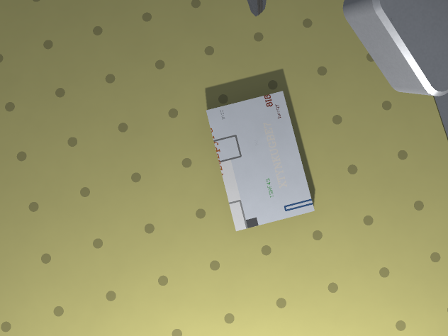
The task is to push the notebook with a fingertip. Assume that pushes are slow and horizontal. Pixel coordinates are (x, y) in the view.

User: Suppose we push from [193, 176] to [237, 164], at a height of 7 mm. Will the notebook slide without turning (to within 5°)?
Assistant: Yes
